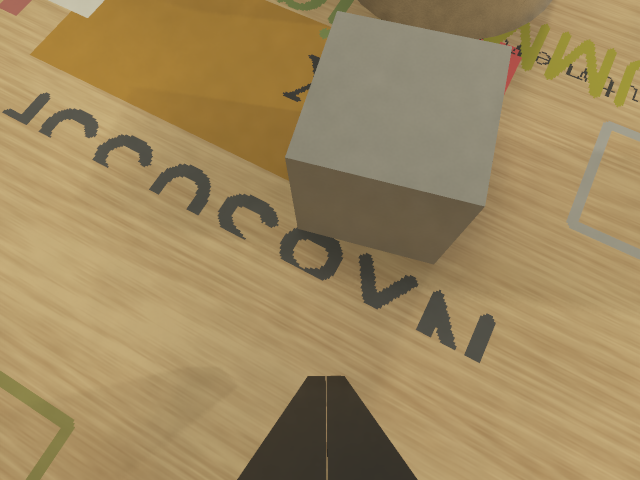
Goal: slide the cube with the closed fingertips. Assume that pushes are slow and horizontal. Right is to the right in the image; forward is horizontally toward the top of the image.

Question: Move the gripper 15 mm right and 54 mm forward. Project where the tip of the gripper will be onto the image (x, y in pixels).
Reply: (375, 196)

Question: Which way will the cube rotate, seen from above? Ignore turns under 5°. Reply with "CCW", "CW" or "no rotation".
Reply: no rotation
